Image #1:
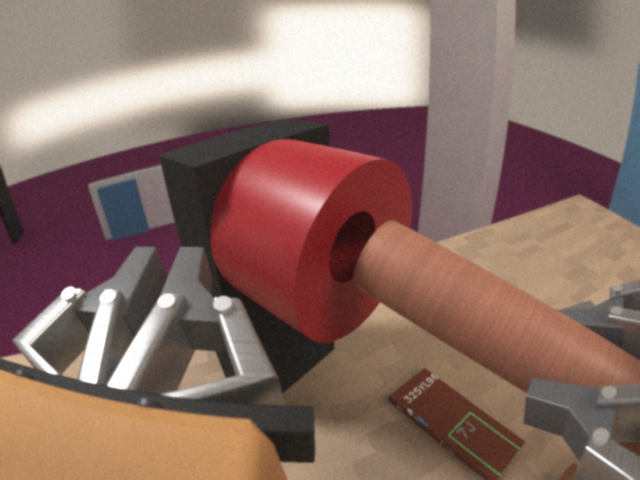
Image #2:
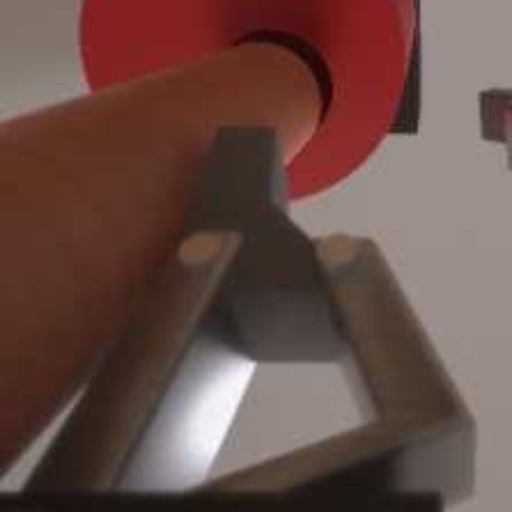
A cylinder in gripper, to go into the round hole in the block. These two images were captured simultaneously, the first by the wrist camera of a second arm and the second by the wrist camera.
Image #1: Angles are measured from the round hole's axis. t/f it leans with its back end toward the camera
false
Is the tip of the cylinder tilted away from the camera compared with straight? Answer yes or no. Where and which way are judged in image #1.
no
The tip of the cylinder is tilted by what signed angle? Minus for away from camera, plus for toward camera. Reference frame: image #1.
+6°
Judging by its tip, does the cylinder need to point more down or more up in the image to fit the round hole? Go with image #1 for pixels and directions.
down
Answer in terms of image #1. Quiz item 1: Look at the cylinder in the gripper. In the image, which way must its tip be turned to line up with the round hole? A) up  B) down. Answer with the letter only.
B
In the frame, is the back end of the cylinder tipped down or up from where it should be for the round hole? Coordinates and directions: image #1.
down
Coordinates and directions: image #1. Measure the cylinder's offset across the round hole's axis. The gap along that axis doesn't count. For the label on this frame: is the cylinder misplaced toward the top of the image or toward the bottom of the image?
Top
